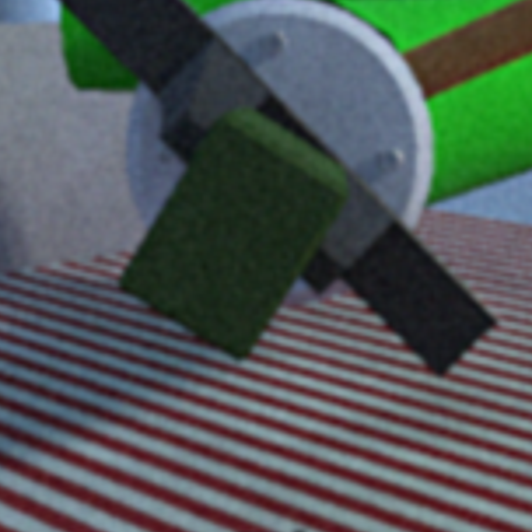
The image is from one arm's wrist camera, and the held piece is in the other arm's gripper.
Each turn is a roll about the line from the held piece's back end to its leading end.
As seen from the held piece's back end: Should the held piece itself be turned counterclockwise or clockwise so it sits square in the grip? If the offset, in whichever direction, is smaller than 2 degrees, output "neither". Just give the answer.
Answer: counterclockwise
